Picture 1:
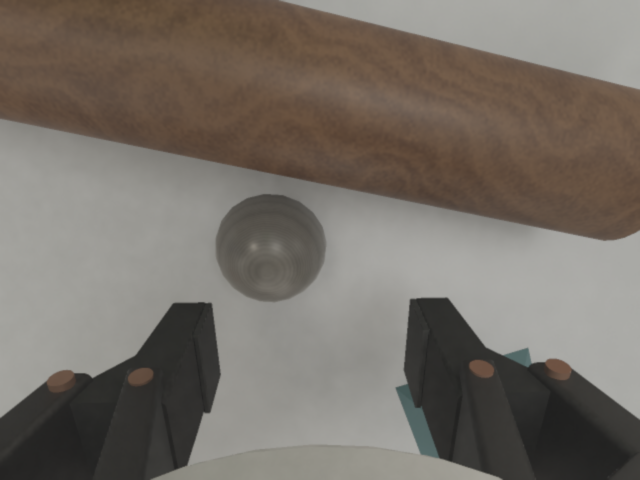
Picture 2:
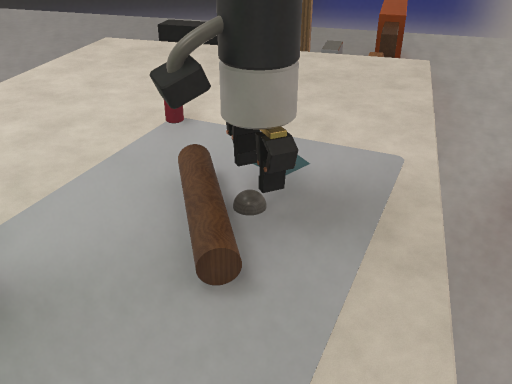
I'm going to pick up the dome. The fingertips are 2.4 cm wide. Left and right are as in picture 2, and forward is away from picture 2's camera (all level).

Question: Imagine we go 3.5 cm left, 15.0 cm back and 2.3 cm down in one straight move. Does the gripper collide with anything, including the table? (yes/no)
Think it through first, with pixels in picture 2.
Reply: Path of the gripper's tip: (258, 174) to (214, 287)
Height above the table: 2.7 cm to 0.5 cm
After 5.2 cm, a finger hits the wooden rod at (221, 192).
Answer: yes
